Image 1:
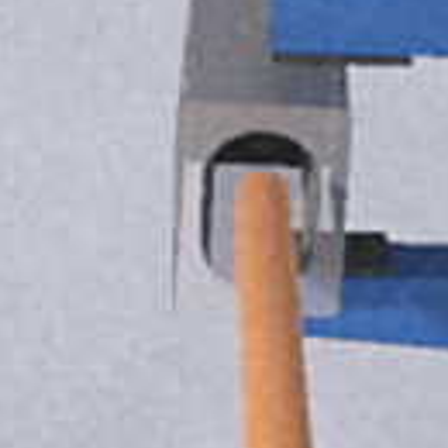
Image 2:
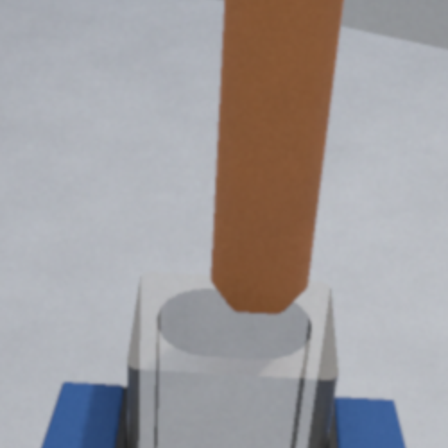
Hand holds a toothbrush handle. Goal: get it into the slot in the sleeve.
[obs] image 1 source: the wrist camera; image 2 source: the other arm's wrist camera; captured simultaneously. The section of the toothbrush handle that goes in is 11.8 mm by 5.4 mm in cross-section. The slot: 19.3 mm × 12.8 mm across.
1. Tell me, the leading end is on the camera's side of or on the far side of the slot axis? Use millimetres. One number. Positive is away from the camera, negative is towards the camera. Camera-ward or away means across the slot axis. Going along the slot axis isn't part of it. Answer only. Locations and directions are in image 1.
-2.6
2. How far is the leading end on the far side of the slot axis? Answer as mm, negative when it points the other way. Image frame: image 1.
-2.6
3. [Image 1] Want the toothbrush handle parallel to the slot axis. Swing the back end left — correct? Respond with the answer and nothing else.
Yes
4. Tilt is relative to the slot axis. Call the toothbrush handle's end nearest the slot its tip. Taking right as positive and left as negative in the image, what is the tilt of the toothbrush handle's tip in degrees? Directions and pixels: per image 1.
-2°
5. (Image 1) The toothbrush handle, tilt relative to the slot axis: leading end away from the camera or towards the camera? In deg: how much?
0°
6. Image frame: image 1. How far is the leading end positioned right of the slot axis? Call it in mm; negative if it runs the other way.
0.1
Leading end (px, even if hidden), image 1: (260, 204)
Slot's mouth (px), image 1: (259, 213)
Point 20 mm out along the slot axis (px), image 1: (259, 306)
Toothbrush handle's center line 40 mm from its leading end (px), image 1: (275, 413)
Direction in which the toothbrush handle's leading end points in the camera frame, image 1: [-0.07, -0.57, 0.82]
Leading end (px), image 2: (257, 304)
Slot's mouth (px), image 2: (234, 322)
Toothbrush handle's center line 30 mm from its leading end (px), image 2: (276, 91)
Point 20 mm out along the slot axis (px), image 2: (245, 188)
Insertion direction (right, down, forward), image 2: [-0.07, 0.82, 0.57]
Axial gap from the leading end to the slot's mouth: 3.1 mm
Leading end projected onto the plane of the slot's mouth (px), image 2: (255, 323)
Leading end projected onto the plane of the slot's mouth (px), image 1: (260, 191)
